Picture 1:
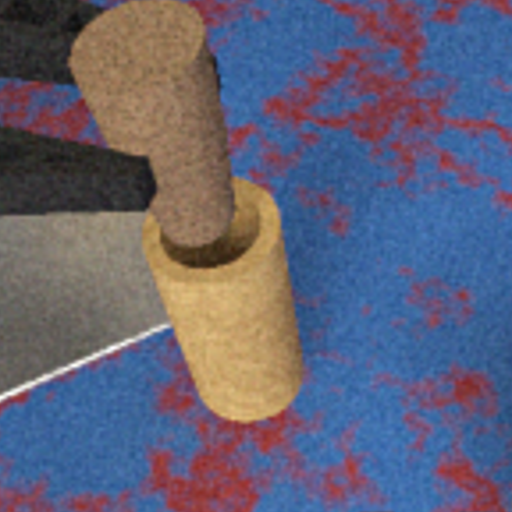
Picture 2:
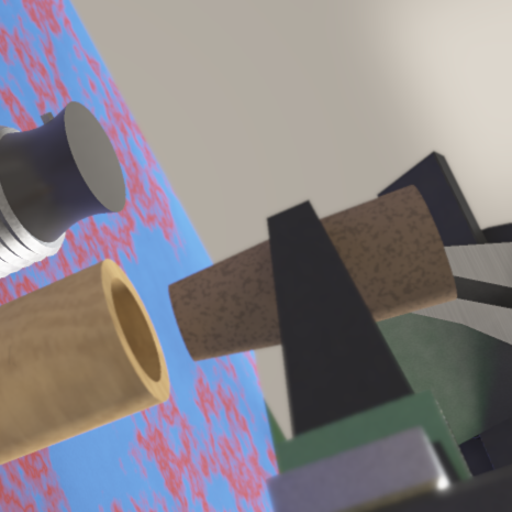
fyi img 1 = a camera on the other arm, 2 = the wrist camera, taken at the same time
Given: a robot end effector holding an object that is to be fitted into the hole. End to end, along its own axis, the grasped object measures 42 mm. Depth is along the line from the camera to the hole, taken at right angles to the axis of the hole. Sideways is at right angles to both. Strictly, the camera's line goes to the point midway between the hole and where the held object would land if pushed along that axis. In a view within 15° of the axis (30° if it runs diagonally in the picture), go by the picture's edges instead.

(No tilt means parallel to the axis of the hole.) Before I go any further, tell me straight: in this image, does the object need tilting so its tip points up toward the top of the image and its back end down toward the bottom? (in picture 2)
No
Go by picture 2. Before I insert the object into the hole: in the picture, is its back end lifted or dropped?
Dropped
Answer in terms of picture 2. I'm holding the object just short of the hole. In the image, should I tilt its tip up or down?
Down
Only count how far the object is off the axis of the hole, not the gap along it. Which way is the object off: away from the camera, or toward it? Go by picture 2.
away
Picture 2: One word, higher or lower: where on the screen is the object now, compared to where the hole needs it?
lower
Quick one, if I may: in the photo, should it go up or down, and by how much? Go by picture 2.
Up, 1.9 mm
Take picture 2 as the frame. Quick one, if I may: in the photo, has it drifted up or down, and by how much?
Down, 1.9 mm
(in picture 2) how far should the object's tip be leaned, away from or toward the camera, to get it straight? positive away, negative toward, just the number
+4°
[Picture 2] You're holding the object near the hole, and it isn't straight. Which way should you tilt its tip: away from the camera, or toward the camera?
away
